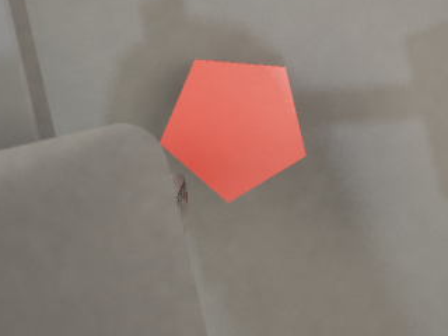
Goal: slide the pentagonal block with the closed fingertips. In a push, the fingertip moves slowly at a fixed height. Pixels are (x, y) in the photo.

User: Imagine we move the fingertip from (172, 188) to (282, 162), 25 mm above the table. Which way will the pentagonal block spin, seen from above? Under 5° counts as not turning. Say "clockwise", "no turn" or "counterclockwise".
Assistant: counterclockwise
